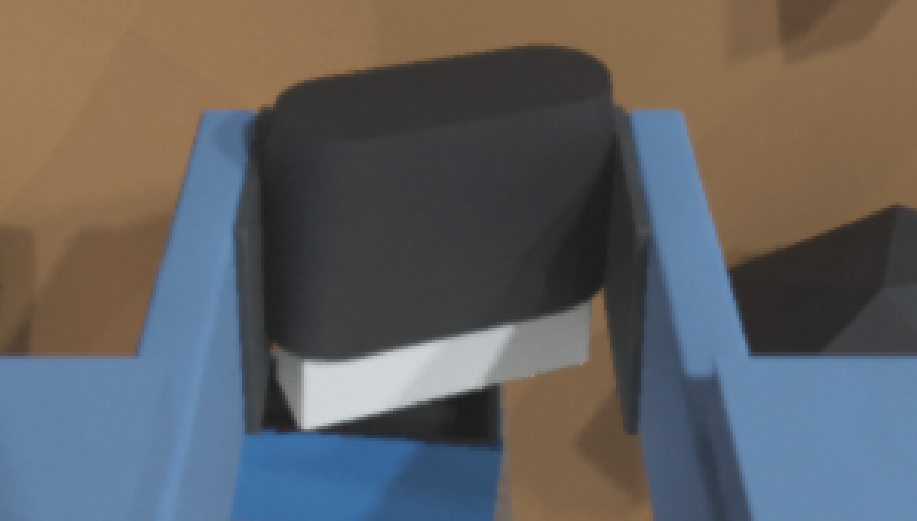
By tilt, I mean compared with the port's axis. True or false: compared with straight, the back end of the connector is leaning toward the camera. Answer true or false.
false
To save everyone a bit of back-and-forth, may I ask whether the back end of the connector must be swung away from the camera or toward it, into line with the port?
Toward
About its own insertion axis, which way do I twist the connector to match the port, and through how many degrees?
Clockwise, through 22 degrees.
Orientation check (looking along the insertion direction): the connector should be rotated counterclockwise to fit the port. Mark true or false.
False
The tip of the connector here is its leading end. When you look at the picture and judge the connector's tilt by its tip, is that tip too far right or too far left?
The tip is too far right.
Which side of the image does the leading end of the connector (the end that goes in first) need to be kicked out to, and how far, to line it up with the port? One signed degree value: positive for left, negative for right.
3°
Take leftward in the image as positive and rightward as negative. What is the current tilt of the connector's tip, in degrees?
-3°
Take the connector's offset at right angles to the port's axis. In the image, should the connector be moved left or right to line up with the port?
Left
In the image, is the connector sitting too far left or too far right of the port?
Right
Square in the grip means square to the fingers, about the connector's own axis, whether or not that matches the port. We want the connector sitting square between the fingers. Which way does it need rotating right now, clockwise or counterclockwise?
It needs rotating clockwise, by 22°.
